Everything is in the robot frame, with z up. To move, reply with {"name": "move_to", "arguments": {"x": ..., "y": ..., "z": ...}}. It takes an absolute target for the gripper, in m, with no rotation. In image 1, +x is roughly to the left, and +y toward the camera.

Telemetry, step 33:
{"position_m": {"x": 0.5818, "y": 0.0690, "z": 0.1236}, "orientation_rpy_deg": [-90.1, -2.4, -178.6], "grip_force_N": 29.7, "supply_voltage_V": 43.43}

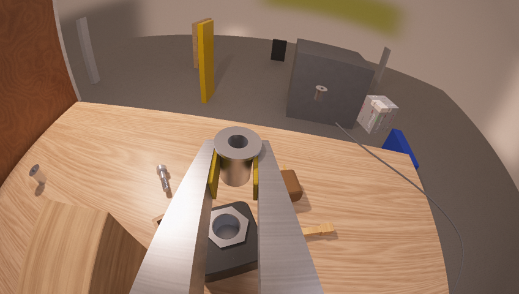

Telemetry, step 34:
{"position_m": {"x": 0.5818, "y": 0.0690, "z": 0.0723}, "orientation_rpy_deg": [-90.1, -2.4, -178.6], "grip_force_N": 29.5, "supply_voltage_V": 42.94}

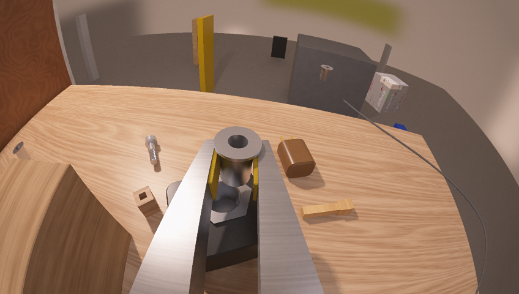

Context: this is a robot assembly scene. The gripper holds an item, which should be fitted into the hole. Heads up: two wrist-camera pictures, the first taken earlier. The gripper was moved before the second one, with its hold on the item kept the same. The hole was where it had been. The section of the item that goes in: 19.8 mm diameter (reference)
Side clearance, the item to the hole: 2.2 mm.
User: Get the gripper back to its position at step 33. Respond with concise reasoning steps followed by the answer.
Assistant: Now at {"x": 0.5818, "y": 0.0690, "z": 0.0723}
Move by {"x": 0.0000, "y": 0.0000, "z": 0.0513}
x: 0.5818 + 0.0000 = 0.5818
y: 0.0690 + 0.0000 = 0.0690
z: 0.0723 + 0.0513 = 0.1236
Answer: {"name": "move_to", "arguments": {"x": 0.5818, "y": 0.0690, "z": 0.1236}}
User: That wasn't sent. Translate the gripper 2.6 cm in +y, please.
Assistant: {"name": "move_to", "arguments": {"x": 0.5818, "y": 0.0950, "z": 0.0723}}
